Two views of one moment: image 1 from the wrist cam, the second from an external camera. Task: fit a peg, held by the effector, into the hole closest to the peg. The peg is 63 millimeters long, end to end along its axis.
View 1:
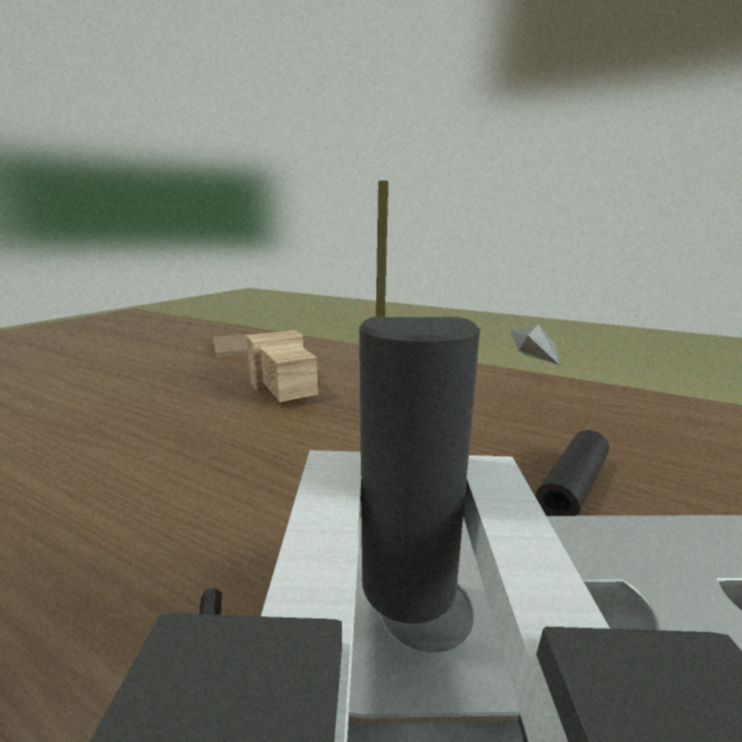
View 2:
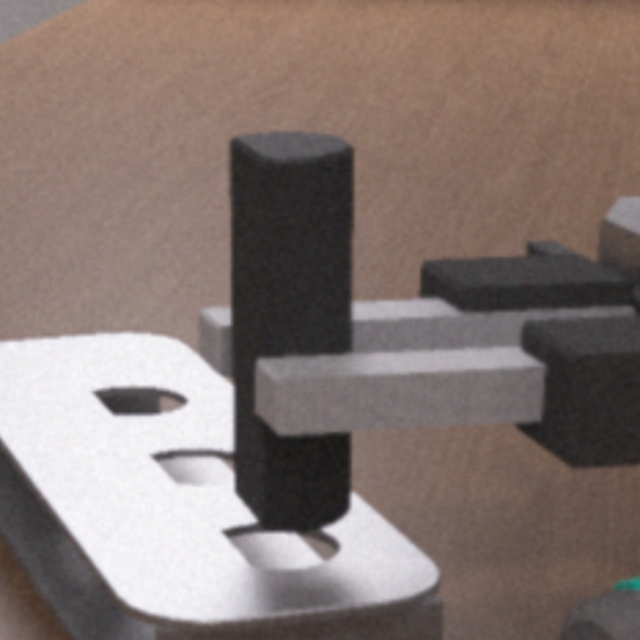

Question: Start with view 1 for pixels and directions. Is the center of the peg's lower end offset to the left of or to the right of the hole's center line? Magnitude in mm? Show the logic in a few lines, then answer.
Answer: Tip at (408, 582), hole at (425, 604)
Gap along the axis ≈ 7.6 mm
Pushed straight in, it lands at (407, 606)
Its miss has a component of 17.8 px left
Scale that way ≈ 4.14 px/mm
Offset = 17.8 / 4.14 = 4.3 mm
Final answer: left, 4.3 mm

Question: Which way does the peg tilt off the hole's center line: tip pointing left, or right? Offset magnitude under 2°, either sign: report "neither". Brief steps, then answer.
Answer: Tip at (408, 582)
50 mm back along its center line: (416, 386)
If it were straight, that would be at (420, 388)
The difference has a component of 4.9 px left
At about 5.14 px/mm, that's 4.9 / 5.14 = 1.0 mm
Its top leans asin(1.0 / 50) = 1° that way, so its tip points right
Final answer: neither

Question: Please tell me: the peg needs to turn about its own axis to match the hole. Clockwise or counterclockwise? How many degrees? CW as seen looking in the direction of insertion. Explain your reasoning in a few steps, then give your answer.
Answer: Across its tip, its midline runs from (365, 582) to (452, 583)
Matched to the hole, that would run from (365, 583) to (451, 582)
So it's rolled about 2° clockwise
Final answer: counterclockwise, 2°

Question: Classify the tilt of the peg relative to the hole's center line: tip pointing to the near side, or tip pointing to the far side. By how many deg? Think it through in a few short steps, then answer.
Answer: If it were straight, the peg would be seen about 42° from end-on
It's seen about 43° from end-on
Its top leans 43 - 42 = 1° to the far side, so its tip points to the near side
Final answer: near side, 1°

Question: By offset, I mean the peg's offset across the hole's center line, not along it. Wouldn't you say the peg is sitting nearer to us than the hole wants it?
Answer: Yes
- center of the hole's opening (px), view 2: (273, 544)
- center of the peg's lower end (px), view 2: (284, 511)
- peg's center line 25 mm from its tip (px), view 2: (284, 370)
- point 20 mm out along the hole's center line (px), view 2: (275, 434)
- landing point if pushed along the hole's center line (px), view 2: (283, 553)

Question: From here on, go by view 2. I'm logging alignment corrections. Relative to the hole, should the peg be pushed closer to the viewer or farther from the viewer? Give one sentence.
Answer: It should be pushed farther from the viewer.

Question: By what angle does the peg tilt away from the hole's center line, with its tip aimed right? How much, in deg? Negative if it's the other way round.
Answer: 1

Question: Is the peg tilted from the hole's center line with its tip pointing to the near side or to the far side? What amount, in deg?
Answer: far side, 1°
